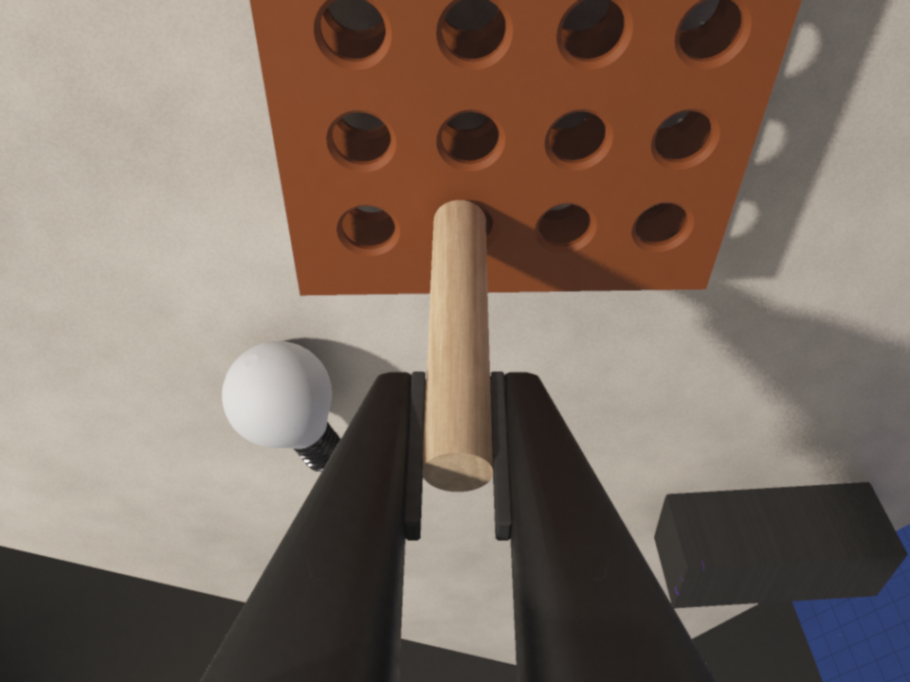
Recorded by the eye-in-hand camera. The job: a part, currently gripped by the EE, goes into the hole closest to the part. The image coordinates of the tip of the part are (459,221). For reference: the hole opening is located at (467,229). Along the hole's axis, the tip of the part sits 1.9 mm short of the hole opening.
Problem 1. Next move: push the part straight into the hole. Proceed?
Not yet. Tilt the part's tail end 3° right and 2° towards the camera, pivoting on its tip. Shift the part 2 mm right and 4 mm away from the camera. Then push it straight in.
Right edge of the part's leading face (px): (485,219)
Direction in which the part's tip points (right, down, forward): [0.01, -0.72, 0.69]
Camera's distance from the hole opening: 17.3 cm
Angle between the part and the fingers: 0°
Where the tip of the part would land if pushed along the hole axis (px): (459,216)
